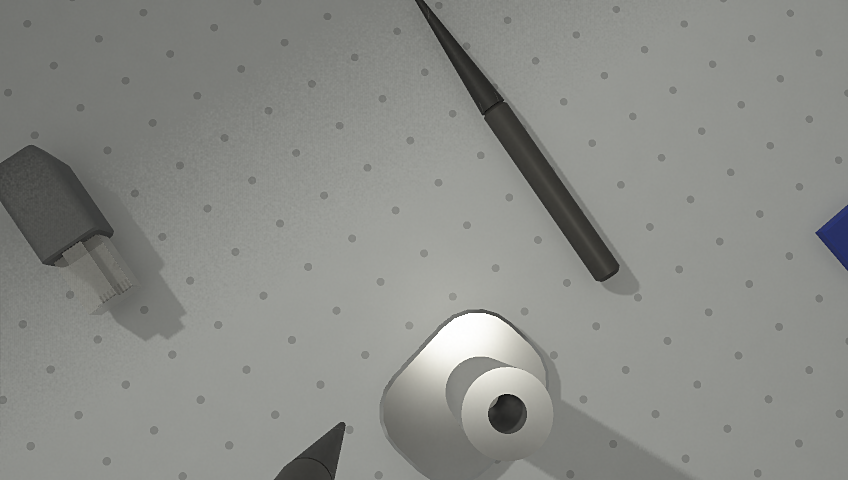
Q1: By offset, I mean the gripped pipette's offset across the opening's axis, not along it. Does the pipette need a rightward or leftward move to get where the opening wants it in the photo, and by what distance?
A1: Rightward, 29.7 mm
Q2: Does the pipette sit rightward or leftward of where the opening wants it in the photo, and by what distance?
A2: Leftward, 29.7 mm
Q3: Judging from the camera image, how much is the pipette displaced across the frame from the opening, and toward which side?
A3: 29.7 mm toward the left
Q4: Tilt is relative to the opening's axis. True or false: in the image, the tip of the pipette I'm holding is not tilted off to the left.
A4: True
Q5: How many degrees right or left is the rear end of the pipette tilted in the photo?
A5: 3° left.
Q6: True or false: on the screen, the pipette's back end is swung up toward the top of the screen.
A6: False
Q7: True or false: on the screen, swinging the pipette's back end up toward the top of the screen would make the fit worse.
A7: False
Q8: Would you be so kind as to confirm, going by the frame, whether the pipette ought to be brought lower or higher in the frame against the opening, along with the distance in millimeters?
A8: Higher, 1.0 mm
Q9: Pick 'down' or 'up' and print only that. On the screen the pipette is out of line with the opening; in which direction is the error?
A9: down
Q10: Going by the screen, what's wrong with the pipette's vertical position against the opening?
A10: It's low
